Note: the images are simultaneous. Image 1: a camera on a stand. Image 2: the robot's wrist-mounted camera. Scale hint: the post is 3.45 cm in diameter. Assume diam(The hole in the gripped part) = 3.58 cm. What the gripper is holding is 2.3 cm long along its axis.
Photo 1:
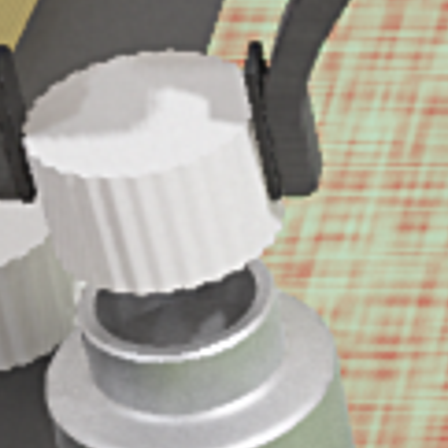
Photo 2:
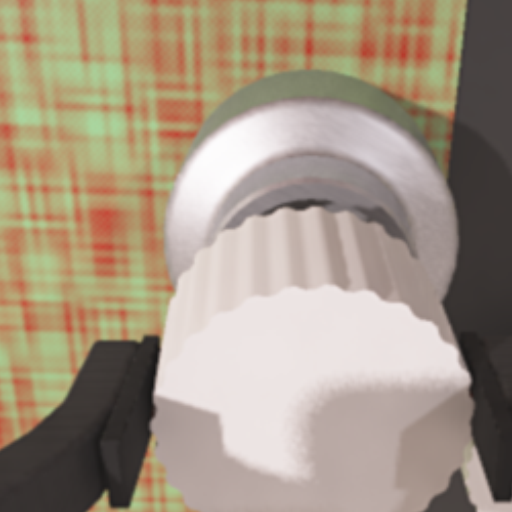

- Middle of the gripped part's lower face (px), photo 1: (170, 227)
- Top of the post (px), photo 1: (175, 296)
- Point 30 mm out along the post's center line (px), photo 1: (144, 157)
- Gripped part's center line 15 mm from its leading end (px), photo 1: (151, 154)
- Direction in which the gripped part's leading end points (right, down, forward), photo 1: [0.05, 0.75, 0.66]
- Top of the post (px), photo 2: (312, 286)
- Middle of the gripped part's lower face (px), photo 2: (305, 336)
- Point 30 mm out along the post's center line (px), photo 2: (314, 379)
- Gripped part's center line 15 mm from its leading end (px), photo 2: (311, 393)
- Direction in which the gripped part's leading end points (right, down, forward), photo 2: [-0.08, -0.55, 0.83]
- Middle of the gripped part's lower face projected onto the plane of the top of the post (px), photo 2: (305, 299)
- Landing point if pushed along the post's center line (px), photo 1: (183, 288)
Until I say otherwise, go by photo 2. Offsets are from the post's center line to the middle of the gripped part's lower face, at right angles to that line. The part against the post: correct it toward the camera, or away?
toward the camera
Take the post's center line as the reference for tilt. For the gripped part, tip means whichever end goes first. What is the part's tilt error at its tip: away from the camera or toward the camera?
The tip is off by 3° toward the camera.
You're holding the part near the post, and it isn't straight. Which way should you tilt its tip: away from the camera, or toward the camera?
away
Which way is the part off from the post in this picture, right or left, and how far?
Left, 1 mm
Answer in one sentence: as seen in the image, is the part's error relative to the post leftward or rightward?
Its error is leftward.
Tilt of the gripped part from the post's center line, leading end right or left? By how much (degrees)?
3° left
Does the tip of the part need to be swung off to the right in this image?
Yes.
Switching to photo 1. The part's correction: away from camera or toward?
Toward the camera.
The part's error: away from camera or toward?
Away from the camera.
